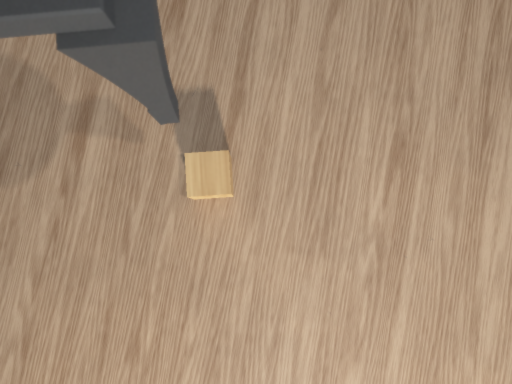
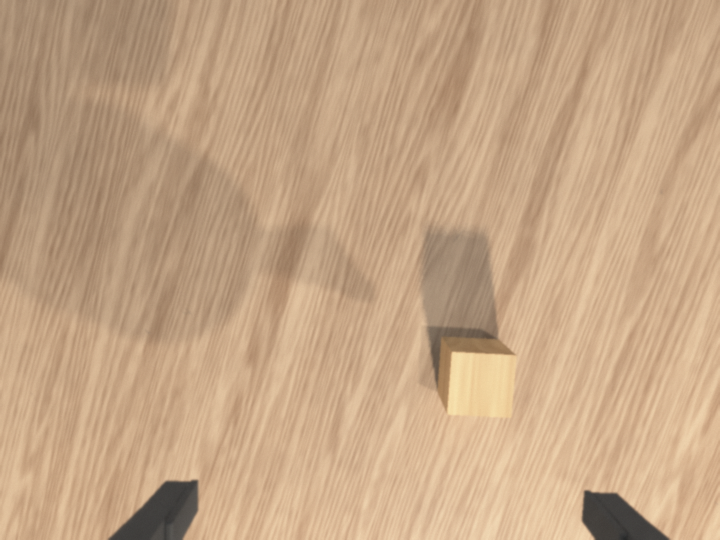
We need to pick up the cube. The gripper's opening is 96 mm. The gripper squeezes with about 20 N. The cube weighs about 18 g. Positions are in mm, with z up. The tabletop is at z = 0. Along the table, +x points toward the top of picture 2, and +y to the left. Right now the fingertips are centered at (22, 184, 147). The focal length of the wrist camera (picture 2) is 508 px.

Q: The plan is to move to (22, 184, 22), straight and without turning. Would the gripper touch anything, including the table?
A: Yes

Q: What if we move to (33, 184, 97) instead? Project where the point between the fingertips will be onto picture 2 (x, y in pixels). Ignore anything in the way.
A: (382, 388)

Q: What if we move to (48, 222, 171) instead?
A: (204, 446)

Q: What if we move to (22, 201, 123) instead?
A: (327, 453)

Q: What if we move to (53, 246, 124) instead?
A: (172, 354)

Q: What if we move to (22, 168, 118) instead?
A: (436, 446)

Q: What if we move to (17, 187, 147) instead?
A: (377, 518)

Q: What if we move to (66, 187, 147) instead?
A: (380, 325)
